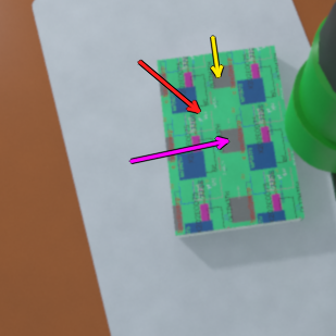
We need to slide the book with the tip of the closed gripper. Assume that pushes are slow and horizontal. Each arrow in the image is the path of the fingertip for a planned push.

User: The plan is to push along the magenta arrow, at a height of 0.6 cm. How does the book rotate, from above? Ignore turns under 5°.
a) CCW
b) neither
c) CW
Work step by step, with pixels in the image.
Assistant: The push goes from [131, 161] to [226, 141].
In the image, it goes mostly right.
The center of mass is at [227, 138].
The push's line passes through the center of mass.
Pushing right, through the center of mass, slides it with almost no turn.
Answer: b
